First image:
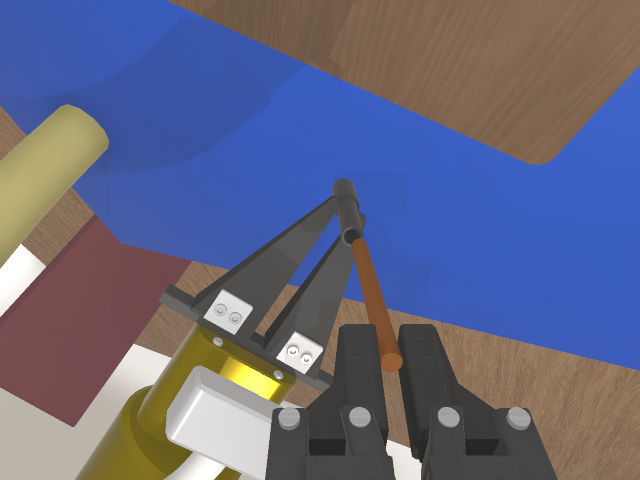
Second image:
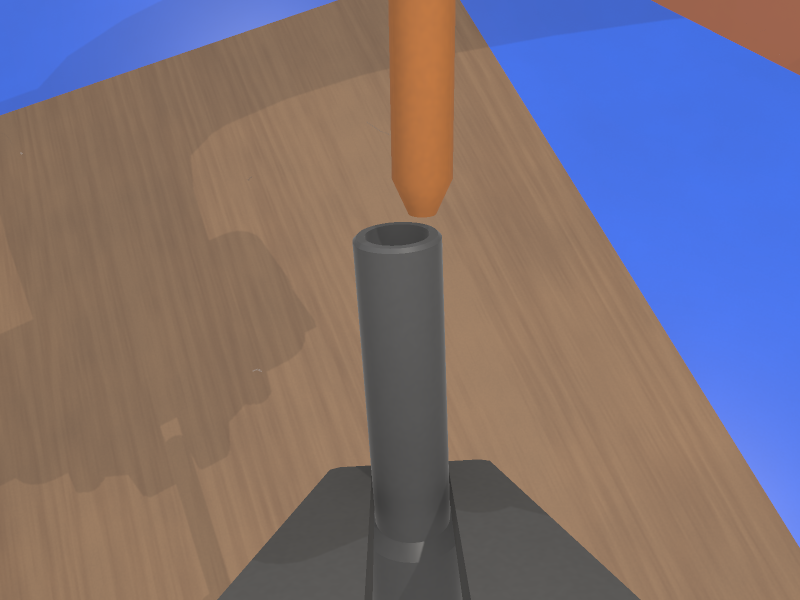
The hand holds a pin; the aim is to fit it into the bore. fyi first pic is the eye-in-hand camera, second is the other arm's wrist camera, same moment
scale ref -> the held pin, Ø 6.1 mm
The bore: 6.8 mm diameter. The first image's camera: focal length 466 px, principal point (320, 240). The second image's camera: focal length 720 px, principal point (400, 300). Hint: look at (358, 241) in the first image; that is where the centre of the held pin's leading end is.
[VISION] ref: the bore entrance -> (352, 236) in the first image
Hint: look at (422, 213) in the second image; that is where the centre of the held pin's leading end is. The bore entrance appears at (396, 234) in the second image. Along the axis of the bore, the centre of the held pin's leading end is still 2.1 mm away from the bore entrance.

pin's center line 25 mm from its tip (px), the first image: (366, 271)
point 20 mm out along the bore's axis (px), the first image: (356, 257)
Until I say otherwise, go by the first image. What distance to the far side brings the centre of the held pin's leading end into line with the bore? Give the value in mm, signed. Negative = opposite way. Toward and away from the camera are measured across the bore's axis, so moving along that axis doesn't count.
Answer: -1.9
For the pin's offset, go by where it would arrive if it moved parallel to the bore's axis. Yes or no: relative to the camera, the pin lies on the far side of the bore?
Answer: Yes
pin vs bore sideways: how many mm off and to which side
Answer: 2.0 mm, right
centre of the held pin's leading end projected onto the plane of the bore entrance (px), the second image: (423, 232)
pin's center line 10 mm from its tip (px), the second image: (422, 113)
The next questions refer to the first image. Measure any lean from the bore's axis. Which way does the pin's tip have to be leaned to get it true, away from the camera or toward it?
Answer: Away
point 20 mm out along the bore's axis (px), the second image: (385, 27)
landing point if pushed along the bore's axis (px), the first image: (357, 240)
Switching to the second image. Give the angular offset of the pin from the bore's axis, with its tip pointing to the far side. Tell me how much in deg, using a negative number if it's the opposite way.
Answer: 0.1
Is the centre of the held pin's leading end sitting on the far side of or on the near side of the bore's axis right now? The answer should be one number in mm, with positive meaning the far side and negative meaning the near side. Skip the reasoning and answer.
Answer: 0.2
